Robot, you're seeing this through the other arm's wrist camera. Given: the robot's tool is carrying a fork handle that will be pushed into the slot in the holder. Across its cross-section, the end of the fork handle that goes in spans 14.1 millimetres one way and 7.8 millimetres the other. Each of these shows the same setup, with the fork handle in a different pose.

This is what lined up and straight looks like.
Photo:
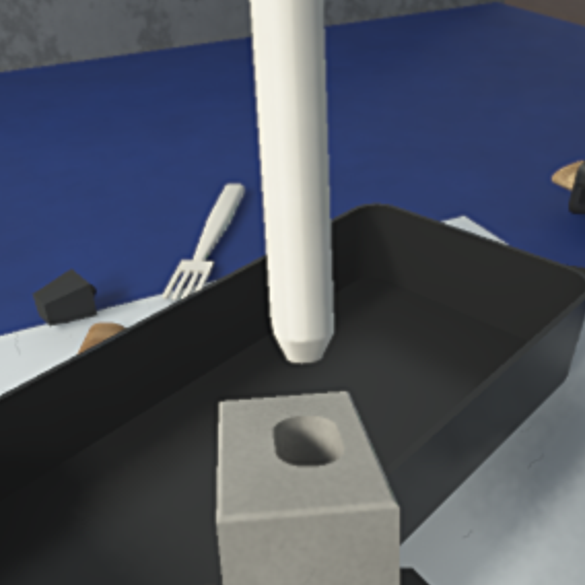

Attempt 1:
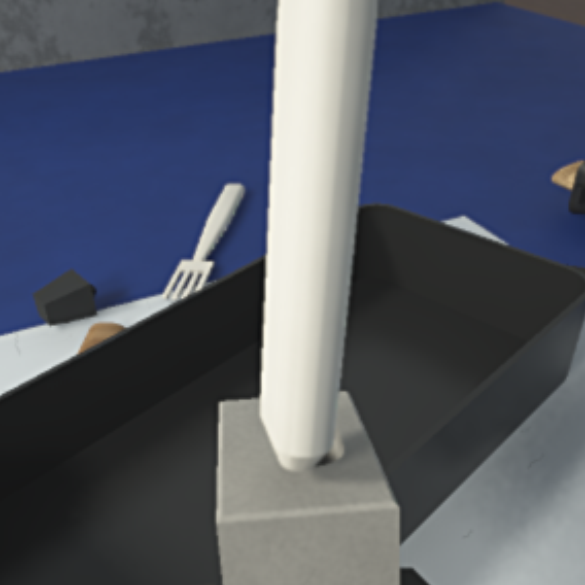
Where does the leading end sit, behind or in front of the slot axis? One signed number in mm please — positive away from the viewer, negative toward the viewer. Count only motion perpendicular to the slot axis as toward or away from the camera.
-9.0
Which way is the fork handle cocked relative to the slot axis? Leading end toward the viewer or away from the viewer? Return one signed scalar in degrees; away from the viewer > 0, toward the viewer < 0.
5
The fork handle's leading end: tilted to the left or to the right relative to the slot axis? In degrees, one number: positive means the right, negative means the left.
-6

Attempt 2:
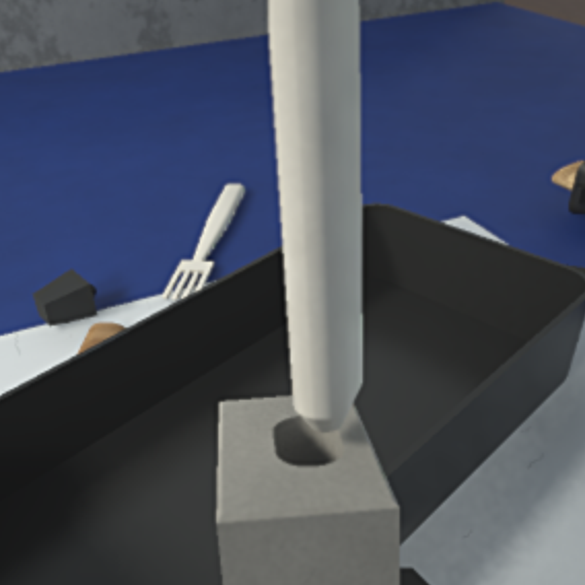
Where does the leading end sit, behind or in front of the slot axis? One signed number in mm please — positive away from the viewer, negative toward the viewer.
0.4
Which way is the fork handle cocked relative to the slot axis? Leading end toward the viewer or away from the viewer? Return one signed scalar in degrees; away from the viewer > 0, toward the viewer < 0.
8
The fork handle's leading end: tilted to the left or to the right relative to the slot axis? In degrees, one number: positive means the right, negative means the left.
0

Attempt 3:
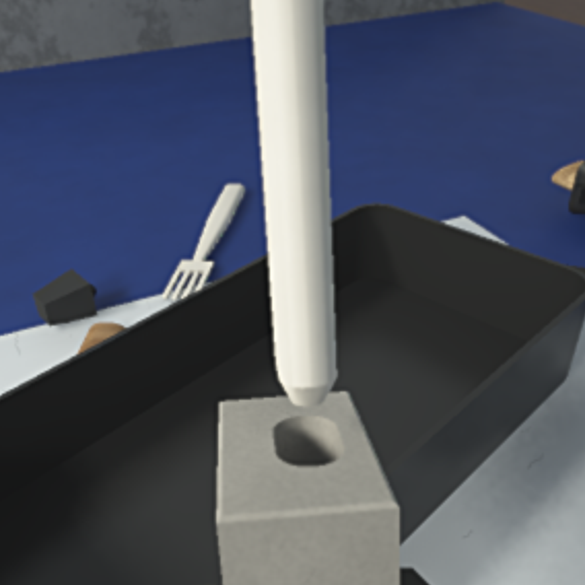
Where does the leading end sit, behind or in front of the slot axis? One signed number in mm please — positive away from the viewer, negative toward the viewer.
0.7
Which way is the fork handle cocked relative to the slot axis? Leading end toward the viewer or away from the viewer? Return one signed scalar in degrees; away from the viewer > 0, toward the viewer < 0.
0
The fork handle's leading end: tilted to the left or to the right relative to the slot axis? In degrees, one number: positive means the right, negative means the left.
0

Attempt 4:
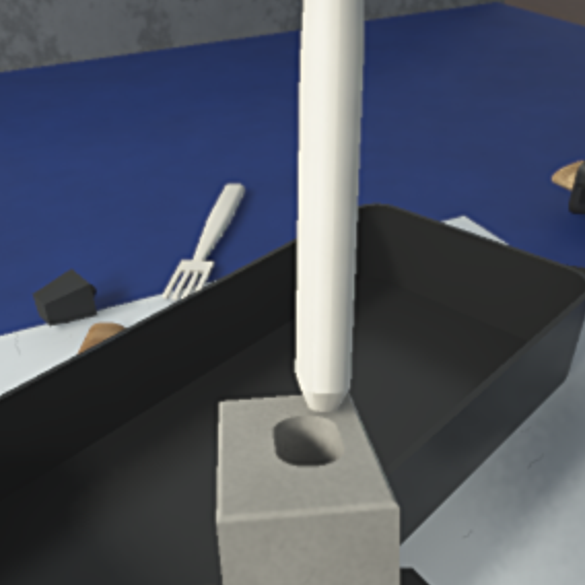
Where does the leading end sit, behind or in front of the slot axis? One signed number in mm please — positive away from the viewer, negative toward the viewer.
11.8
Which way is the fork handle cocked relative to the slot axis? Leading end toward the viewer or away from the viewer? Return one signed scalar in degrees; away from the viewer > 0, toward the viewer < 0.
-4
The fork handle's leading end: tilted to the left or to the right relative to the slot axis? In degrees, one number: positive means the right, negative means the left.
-4

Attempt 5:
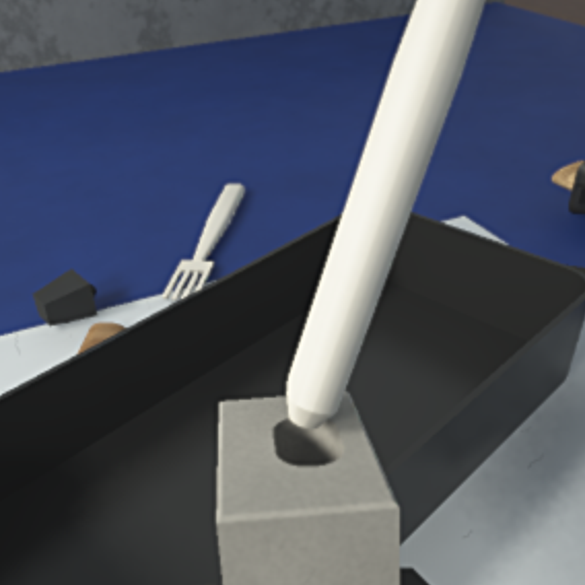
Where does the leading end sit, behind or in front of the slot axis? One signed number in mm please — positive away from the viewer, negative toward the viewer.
5.8
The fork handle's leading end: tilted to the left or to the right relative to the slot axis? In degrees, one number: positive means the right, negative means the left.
-20

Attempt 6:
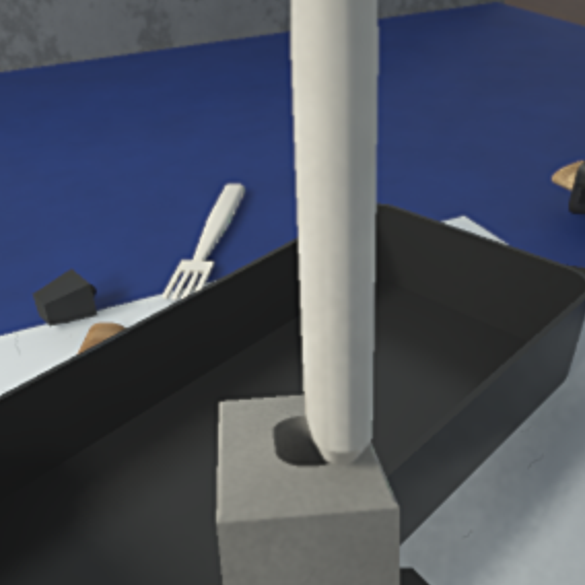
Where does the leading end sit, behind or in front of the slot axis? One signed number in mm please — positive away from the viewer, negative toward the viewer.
-3.6
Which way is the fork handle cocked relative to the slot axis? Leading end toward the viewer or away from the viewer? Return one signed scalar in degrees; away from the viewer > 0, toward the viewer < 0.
7
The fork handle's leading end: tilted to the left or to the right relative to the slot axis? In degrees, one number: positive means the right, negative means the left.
-1

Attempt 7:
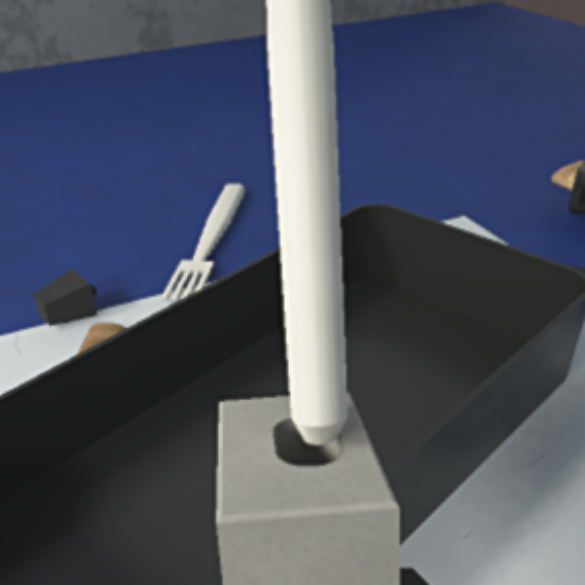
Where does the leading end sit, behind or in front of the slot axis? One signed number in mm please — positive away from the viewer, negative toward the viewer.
1.3
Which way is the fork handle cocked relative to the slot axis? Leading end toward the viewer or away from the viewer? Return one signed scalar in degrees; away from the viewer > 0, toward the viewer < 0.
-3
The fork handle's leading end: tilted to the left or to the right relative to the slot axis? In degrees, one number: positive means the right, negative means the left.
0
